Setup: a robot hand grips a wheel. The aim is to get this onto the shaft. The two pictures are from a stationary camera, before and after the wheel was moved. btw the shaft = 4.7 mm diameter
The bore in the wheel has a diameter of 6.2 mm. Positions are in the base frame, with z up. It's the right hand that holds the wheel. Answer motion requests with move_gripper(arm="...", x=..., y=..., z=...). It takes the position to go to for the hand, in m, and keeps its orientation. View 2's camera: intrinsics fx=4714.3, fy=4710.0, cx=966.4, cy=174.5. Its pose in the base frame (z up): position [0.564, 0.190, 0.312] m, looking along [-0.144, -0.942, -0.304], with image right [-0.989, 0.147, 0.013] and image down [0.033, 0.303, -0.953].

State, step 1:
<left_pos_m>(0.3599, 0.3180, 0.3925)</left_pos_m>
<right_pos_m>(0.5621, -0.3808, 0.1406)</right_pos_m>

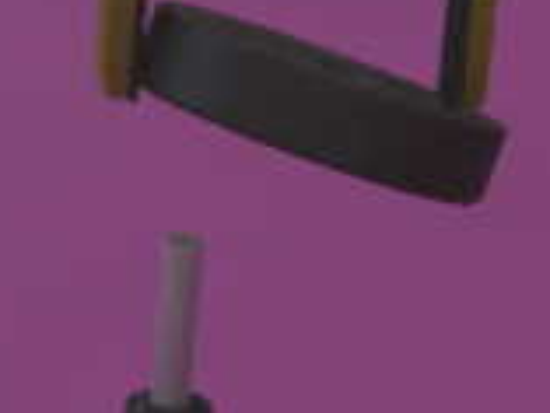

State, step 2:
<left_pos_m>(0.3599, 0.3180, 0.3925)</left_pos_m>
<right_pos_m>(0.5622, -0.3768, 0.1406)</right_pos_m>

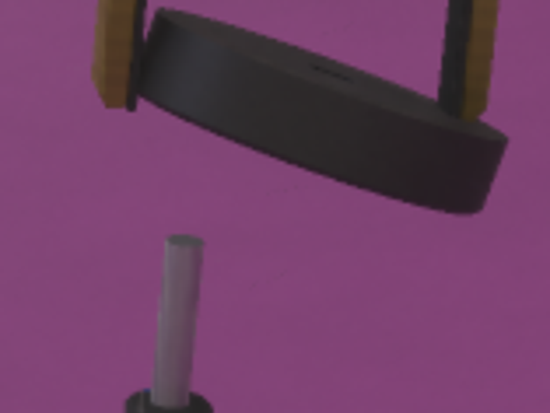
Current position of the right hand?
(0.5622, -0.3768, 0.1406)

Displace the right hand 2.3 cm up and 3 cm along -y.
move_gripper(arm="right", x=0.5622, y=-0.4068, z=0.1636)
